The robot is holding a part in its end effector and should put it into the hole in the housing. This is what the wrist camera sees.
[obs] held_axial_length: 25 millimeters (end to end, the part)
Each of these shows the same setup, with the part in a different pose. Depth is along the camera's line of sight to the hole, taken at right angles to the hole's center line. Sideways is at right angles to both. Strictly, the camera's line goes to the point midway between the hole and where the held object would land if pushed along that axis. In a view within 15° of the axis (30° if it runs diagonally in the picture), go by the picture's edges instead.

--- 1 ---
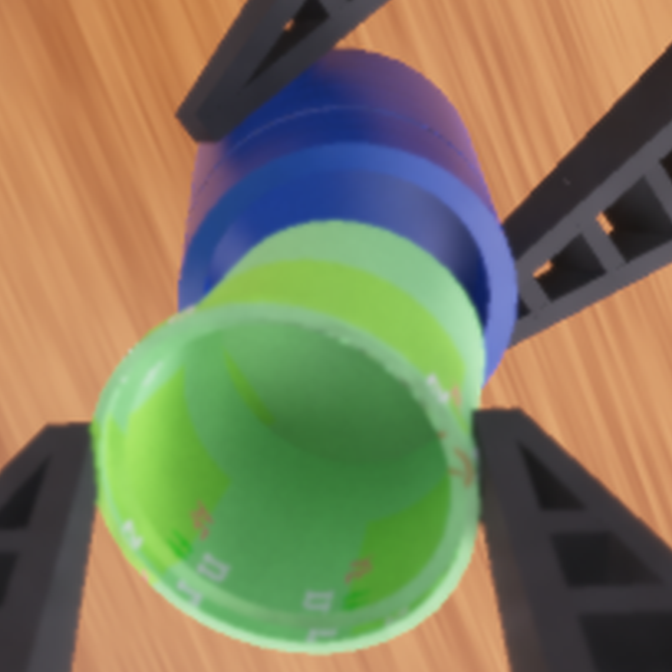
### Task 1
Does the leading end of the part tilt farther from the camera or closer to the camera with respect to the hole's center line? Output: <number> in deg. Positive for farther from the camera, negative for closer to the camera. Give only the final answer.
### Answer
0.1

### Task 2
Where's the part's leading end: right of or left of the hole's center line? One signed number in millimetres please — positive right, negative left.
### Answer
-0.4

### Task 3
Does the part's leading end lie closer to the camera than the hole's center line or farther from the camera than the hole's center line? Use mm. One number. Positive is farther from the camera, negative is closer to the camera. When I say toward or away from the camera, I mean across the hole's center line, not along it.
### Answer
-0.4

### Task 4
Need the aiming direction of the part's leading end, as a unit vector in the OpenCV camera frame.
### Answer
[0.26, -0.40, 0.88]

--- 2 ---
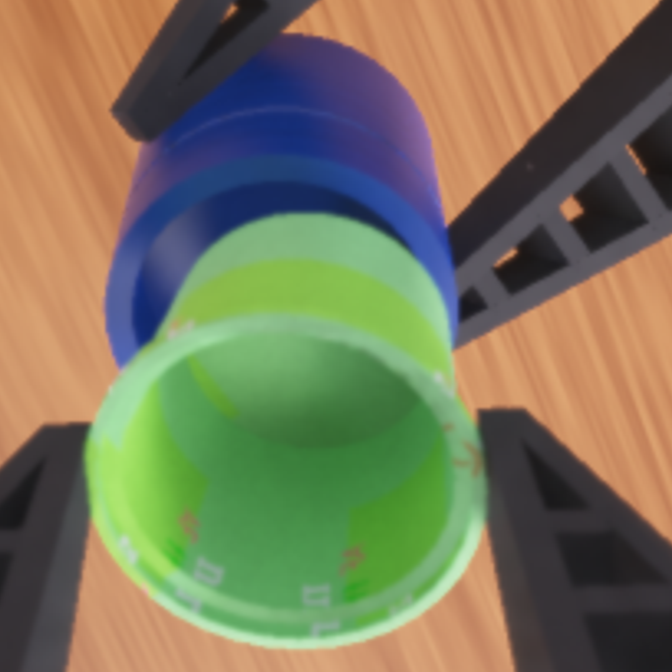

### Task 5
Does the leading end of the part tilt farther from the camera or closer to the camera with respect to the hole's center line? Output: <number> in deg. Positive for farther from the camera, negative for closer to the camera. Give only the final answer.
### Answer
-0.6

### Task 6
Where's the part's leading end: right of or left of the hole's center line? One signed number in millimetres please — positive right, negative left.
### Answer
2.9

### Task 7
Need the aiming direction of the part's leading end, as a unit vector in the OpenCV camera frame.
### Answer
[0.10, -0.45, 0.89]

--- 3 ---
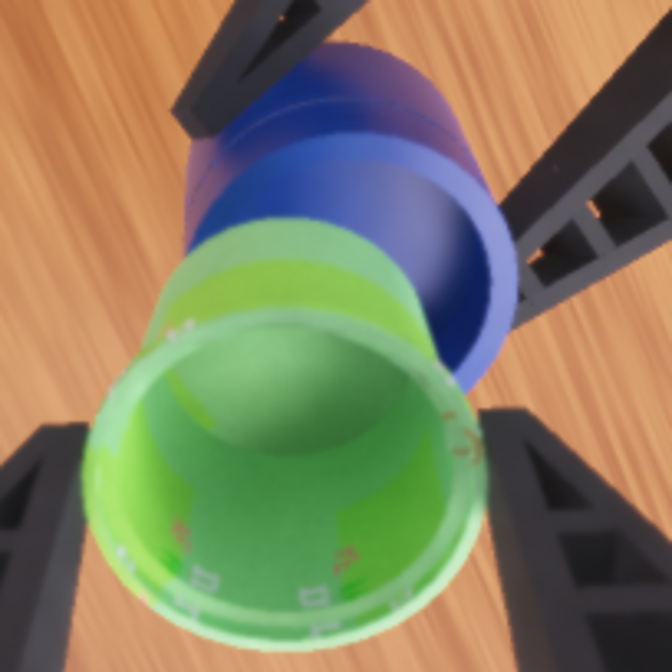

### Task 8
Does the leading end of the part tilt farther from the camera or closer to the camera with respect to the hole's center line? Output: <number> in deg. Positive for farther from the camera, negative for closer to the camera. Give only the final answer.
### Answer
-2.1

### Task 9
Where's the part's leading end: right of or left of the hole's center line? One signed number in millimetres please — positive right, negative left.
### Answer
-6.8

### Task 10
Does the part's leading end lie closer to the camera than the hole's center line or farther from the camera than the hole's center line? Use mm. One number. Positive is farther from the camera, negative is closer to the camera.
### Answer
-1.0

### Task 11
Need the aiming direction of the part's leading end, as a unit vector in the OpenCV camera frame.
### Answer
[0.01, -0.42, 0.91]

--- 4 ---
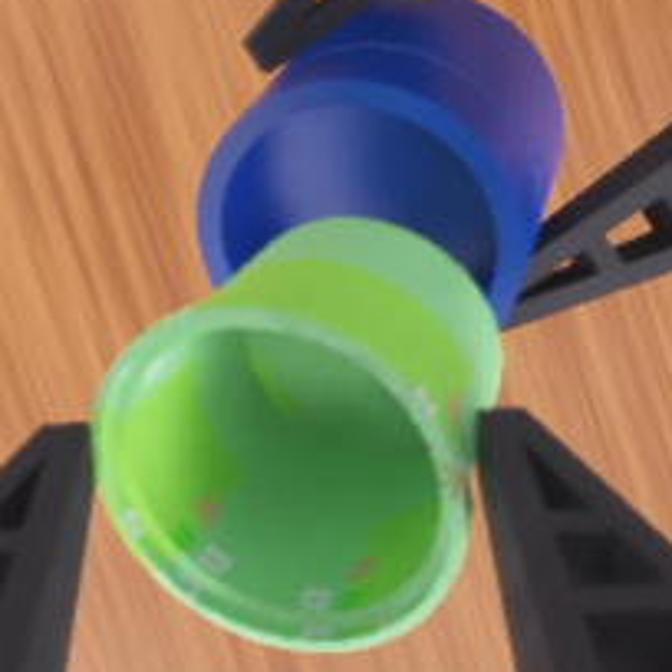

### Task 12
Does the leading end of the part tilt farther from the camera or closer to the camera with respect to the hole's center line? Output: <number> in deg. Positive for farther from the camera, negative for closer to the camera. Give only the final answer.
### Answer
-3.9

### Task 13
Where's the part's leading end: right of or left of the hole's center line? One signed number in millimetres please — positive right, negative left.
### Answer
5.7

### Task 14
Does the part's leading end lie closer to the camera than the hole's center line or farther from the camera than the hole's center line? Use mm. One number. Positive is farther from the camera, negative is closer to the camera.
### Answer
1.8

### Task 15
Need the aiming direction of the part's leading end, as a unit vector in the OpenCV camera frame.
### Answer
[0.36, -0.42, 0.83]

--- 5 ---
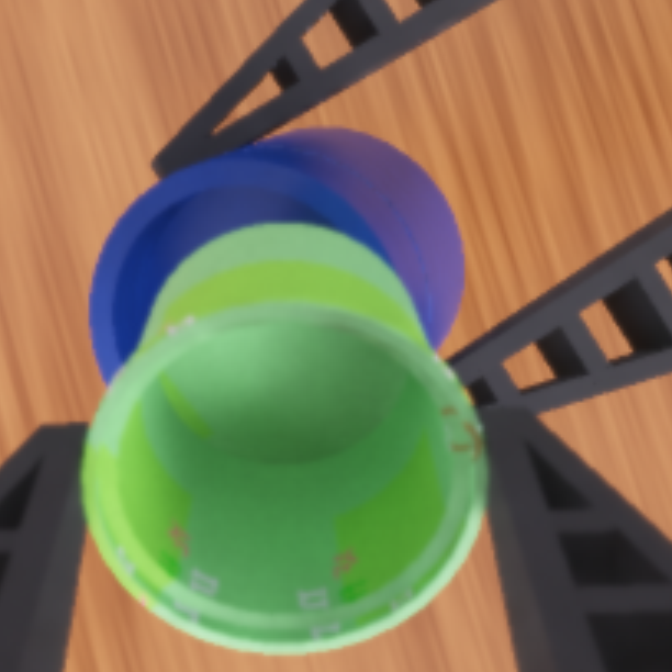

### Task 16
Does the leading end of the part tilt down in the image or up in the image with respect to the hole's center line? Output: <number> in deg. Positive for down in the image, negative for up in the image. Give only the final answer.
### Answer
-12.8

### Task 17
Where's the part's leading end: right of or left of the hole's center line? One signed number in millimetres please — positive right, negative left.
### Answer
7.3

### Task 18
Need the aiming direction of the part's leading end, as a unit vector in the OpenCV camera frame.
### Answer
[-0.01, -0.39, 0.92]

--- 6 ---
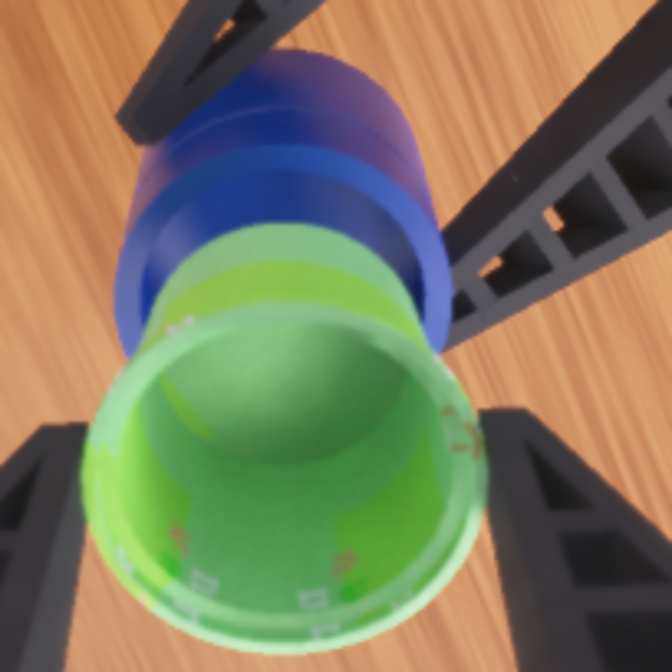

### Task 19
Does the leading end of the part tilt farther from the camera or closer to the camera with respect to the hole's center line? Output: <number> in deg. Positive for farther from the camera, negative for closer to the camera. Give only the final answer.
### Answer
0.0

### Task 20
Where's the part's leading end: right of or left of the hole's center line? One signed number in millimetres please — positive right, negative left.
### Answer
0.0

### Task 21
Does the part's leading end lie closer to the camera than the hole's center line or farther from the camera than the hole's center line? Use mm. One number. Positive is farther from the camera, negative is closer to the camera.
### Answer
0.0

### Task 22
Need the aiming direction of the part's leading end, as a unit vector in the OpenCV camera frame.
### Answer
[-0.01, -0.39, 0.92]

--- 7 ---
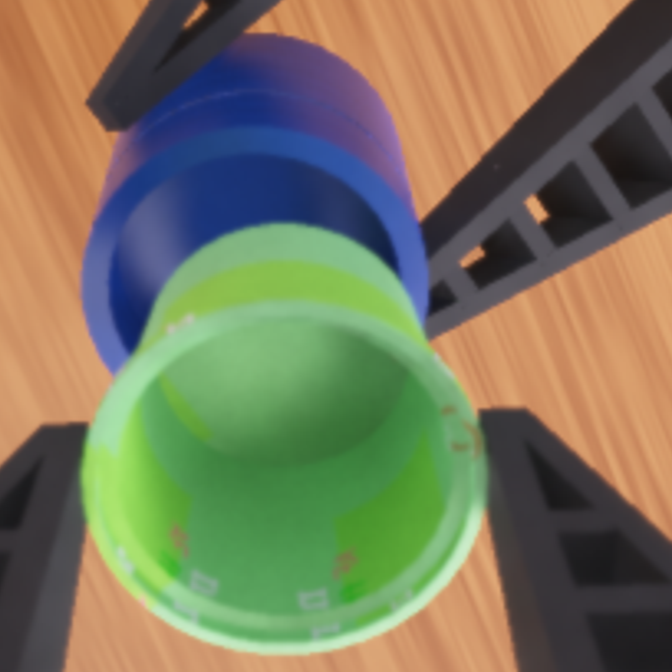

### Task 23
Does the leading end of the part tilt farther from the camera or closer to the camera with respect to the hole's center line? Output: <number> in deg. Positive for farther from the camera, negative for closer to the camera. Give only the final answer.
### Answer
0.3

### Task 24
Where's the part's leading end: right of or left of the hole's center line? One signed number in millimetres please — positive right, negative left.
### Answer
2.8

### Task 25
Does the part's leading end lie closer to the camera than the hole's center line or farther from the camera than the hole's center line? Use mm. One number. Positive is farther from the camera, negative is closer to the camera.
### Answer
3.0

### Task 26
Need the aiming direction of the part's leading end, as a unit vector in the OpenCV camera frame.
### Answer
[-0.01, -0.38, 0.93]
